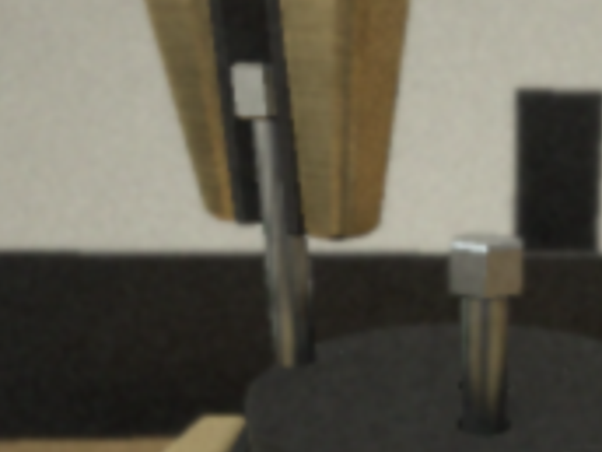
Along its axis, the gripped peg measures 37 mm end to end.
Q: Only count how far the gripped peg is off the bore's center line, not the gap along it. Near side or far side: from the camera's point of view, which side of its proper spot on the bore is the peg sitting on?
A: Far side

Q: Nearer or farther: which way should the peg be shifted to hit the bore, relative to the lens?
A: Nearer

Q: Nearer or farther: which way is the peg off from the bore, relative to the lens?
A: Farther

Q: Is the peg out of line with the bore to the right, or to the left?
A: left
